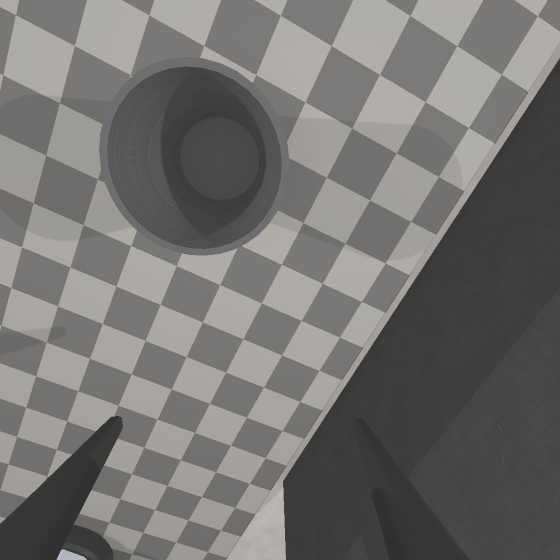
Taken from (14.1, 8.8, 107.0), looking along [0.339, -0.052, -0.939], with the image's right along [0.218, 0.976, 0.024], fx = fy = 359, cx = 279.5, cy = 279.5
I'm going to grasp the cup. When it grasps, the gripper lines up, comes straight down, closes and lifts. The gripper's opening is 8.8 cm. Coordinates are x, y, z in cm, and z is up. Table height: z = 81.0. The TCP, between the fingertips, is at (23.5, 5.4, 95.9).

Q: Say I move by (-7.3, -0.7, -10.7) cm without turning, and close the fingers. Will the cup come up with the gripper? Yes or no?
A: Yes

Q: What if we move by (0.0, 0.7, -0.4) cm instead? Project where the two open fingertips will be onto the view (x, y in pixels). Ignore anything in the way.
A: (144, 409) and (369, 411)
